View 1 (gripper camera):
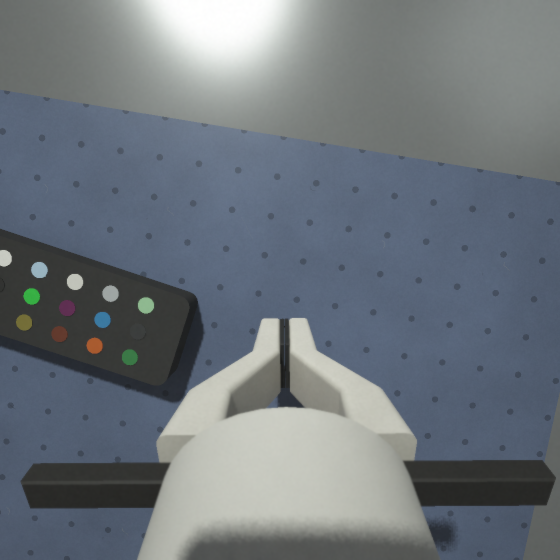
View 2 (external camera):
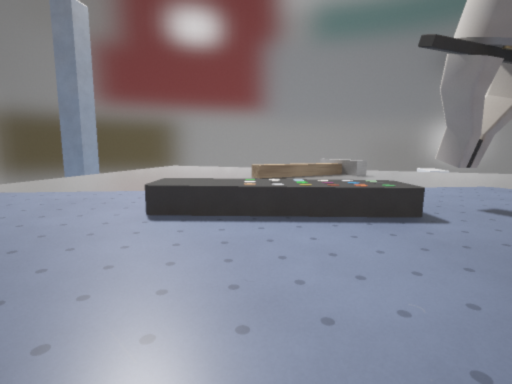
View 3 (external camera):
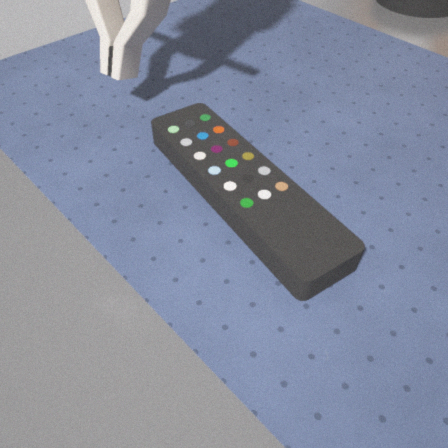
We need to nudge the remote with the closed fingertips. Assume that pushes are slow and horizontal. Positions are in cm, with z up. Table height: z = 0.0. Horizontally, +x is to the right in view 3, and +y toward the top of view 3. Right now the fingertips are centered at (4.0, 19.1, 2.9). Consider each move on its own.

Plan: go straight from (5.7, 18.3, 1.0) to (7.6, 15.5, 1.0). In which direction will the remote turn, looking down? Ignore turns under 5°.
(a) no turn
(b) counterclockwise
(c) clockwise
a

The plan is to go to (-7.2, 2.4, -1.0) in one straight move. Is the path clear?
No

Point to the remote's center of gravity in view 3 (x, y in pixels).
(242, 185)

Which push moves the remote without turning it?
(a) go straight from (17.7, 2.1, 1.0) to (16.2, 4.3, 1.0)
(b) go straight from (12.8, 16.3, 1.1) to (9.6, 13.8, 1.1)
(a)

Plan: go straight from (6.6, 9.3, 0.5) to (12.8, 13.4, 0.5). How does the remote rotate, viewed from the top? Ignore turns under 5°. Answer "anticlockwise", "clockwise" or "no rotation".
clockwise

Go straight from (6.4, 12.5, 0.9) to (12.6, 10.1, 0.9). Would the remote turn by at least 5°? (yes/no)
yes

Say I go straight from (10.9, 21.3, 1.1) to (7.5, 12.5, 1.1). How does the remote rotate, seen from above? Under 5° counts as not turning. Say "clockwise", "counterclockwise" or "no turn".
counterclockwise

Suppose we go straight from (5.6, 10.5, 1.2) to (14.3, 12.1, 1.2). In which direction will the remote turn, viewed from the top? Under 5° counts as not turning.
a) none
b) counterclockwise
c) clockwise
c

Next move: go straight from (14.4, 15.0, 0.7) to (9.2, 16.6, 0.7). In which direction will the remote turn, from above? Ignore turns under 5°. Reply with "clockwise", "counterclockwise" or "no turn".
counterclockwise
